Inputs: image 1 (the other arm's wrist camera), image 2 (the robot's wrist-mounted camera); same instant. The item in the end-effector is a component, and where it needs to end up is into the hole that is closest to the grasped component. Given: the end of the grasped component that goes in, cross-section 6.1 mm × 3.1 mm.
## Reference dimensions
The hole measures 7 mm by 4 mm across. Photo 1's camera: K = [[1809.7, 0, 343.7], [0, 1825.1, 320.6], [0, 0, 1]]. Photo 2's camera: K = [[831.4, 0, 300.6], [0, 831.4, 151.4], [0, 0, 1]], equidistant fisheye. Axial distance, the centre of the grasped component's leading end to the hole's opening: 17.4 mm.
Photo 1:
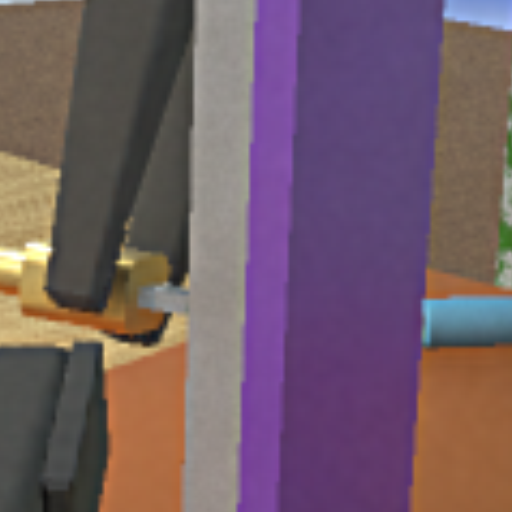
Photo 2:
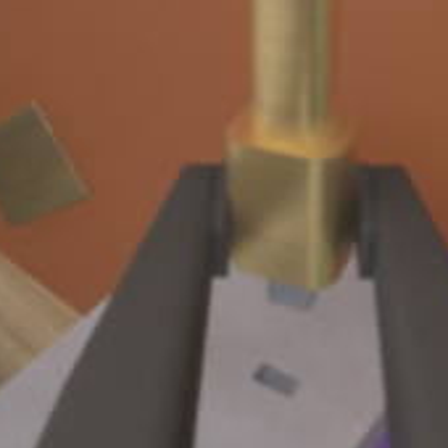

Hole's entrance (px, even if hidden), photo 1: (288, 325)
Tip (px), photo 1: (194, 303)
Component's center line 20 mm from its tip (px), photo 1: (82, 283)
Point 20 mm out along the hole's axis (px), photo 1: (173, 304)
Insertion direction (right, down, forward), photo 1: [0.91, 0.17, -0.37]
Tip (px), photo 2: (292, 300)
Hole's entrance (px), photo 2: (277, 378)
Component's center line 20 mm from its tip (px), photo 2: (293, 178)
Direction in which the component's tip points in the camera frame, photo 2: [-0.01, 0.85, 0.53]
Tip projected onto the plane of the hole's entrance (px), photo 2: (288, 384)
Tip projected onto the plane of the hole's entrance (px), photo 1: (293, 321)
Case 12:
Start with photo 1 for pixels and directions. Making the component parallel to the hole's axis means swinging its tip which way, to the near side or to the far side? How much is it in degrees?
2° to the near side
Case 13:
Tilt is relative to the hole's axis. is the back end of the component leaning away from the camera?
no
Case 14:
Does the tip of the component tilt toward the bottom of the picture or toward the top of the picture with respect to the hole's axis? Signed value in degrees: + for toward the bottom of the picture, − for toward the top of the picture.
-1
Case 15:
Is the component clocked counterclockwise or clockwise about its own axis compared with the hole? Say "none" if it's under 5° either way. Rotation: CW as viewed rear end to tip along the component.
Counterclockwise
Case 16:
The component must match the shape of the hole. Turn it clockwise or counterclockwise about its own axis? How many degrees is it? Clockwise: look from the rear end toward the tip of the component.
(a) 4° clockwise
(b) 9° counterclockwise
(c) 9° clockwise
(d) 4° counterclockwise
c
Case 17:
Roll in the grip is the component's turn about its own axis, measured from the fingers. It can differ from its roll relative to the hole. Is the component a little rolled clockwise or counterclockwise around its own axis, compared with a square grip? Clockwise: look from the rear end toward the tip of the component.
Clockwise
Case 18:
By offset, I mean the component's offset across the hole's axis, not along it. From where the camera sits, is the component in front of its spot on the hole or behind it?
behind
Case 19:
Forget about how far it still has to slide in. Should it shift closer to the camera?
Yes
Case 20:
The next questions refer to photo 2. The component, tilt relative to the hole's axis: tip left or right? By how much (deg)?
2° right
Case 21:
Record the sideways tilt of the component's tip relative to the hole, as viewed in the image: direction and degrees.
Right, 2°
